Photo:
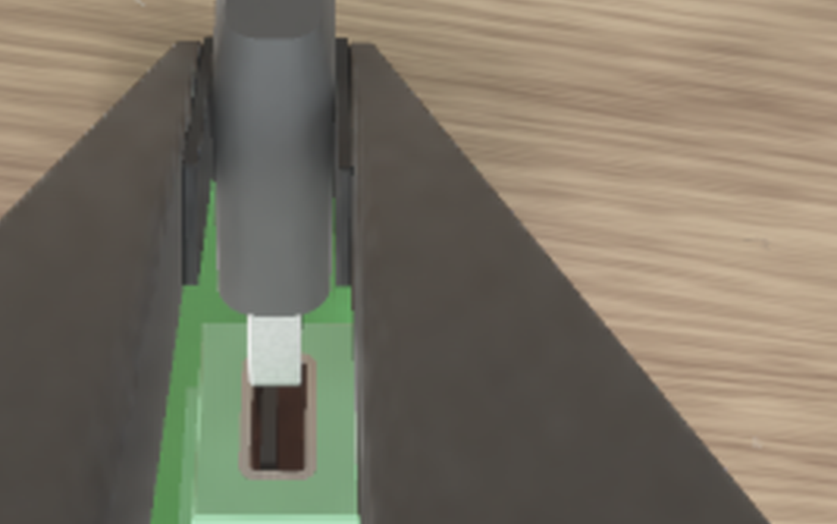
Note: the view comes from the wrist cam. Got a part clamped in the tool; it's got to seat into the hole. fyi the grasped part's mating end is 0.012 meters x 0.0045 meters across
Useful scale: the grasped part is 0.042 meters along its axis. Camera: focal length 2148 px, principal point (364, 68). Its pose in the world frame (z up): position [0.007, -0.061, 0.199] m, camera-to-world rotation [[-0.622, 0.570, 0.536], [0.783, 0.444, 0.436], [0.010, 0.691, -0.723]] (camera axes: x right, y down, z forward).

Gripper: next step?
It's lined up and straight, so slide it straight in.

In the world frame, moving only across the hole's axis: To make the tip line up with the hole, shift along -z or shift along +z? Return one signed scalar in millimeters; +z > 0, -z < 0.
0.1

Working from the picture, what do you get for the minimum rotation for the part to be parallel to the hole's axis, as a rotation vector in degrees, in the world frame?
[0, 0, 0]

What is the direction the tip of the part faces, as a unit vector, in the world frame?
[0.80, 0.60, 0.00]

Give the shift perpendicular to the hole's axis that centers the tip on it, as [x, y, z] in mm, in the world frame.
[-0.1, 0.1, 0.1]
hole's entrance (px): (278, 415)
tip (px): (276, 332)
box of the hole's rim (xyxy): [249, 361, 306, 471]
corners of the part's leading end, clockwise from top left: (252, 280), (302, 280), (301, 386), (249, 386)
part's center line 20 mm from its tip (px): (275, 176)
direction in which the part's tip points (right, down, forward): [-0.02, 0.72, 0.69]
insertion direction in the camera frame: [-0.02, 0.72, 0.69]
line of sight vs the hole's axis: 37°

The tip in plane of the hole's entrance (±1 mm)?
no
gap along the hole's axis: 11.8 mm
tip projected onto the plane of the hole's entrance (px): (276, 414)
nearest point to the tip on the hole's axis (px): (278, 333)
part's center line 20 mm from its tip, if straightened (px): (275, 176)
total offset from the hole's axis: 0.2 mm
